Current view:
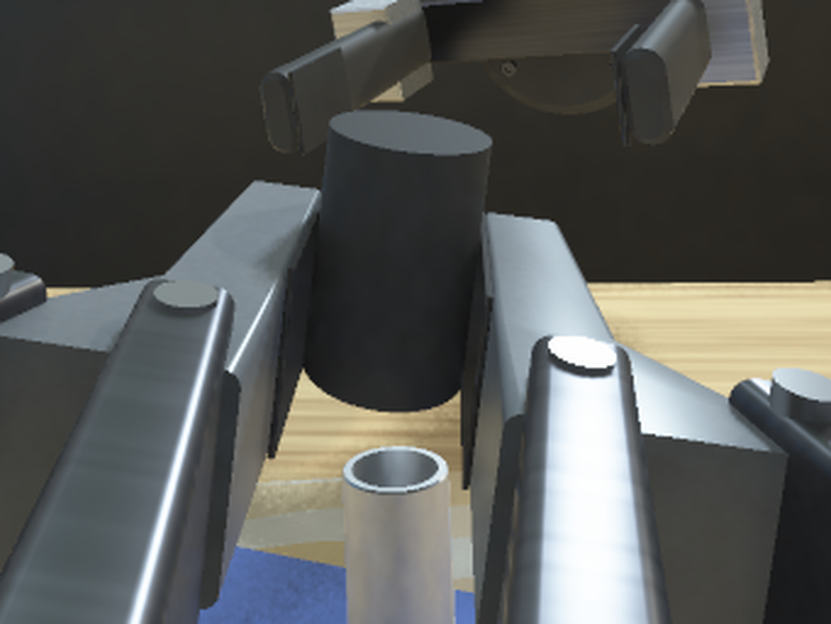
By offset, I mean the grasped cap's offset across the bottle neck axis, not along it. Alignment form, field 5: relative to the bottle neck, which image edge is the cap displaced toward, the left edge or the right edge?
Left edge
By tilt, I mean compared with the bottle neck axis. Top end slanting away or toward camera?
toward
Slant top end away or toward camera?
away
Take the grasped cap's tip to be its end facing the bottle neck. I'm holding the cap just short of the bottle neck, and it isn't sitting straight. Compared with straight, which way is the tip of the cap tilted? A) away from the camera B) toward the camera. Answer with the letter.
A
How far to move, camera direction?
2.2 mm away from the camera.
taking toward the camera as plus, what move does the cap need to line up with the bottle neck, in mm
-2.2 mm
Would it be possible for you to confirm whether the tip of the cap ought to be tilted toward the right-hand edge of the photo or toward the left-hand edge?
It ought to be tilted toward the right-hand edge.
